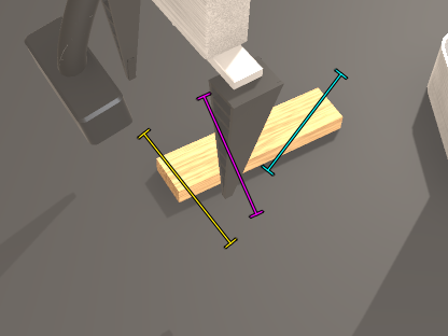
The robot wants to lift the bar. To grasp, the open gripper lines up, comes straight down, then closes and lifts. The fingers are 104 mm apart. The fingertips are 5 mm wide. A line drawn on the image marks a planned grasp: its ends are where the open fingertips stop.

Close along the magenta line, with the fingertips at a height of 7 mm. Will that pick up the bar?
Yes.
